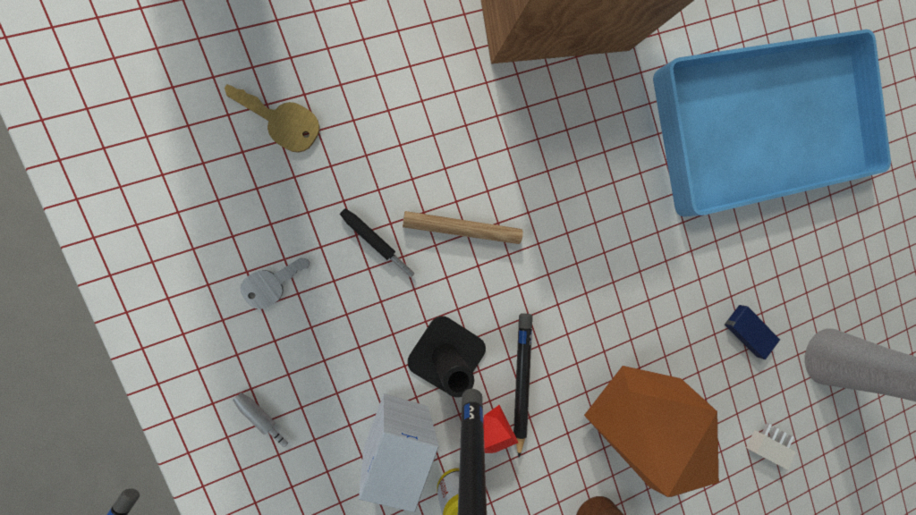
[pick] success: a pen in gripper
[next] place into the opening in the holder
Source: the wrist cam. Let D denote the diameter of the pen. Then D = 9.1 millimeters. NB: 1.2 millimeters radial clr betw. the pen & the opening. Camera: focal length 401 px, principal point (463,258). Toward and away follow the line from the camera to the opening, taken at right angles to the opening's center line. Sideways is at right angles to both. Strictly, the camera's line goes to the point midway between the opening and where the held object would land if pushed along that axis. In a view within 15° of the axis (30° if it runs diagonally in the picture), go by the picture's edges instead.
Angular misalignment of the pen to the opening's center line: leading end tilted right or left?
Right

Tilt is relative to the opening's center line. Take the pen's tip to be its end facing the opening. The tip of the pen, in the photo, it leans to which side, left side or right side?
right

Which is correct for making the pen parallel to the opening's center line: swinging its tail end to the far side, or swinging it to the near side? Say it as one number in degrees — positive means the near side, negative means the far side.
9

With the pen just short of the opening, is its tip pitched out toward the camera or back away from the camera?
Out toward the camera

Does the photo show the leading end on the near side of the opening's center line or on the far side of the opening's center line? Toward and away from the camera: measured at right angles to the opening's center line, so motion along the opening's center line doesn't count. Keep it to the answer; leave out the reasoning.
Near side

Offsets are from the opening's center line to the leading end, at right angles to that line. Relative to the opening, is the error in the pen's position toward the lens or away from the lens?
Toward the lens
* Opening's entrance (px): (458,381)
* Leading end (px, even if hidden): (472,395)
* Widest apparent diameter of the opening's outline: 22 px
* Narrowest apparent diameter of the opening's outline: 20 px
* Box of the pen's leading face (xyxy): [464, 389, 480, 402]
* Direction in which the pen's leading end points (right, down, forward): [0.02, -0.32, 0.95]
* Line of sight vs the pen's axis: 38 deg
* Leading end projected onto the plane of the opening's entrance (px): (458,371)
